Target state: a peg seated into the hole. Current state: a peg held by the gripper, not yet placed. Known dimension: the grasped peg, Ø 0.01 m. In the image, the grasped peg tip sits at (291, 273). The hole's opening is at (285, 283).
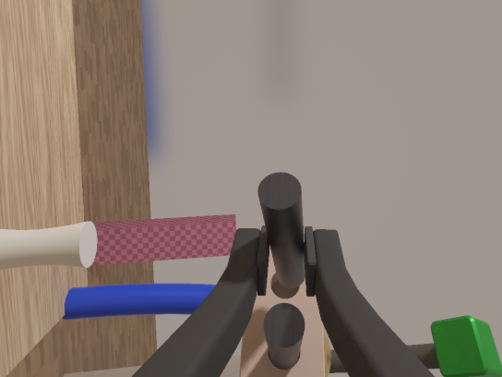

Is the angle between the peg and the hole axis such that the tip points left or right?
Right
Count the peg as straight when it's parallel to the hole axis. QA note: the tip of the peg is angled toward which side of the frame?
Right
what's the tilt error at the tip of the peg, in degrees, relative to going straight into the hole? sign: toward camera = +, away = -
+2°
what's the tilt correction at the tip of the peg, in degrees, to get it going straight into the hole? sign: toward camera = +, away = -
-2°
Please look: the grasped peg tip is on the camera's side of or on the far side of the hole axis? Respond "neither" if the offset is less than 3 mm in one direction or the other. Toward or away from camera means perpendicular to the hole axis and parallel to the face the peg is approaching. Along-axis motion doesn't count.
neither
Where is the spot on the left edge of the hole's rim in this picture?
(270, 283)
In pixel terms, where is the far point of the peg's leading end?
(291, 259)
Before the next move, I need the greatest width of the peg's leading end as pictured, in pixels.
29 px
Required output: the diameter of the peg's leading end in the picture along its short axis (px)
29 px
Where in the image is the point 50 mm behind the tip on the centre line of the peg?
(280, 197)
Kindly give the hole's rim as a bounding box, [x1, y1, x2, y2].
[270, 269, 299, 298]
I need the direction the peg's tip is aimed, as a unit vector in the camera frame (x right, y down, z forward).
[0.06, 0.61, 0.79]
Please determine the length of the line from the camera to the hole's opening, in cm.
14.4 cm
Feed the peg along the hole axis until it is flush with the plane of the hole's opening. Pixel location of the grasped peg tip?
(290, 283)
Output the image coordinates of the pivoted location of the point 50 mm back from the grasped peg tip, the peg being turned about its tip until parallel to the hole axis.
(294, 204)
